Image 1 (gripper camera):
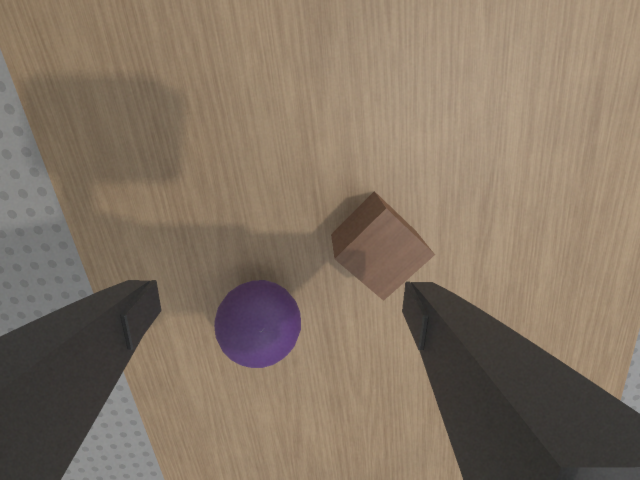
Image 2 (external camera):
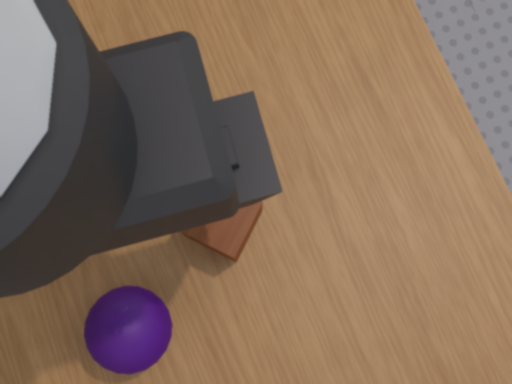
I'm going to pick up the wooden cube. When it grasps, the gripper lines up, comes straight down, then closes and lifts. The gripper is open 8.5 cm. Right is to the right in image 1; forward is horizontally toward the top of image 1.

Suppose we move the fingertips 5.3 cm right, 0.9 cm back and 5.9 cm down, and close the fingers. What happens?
It's held firmly, and lifts cleanly.
